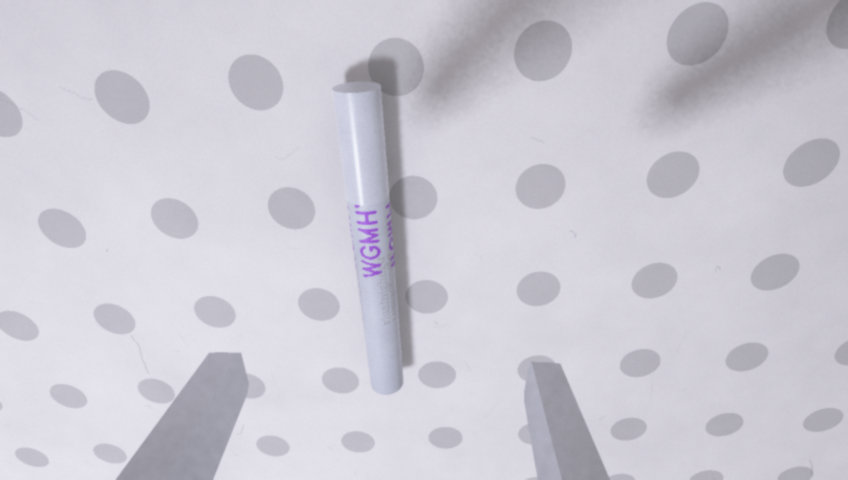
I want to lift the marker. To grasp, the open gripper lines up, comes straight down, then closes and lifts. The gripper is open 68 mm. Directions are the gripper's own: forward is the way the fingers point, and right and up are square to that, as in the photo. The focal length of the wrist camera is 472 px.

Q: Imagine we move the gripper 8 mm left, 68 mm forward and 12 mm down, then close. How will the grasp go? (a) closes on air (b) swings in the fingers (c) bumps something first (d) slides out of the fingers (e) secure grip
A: a
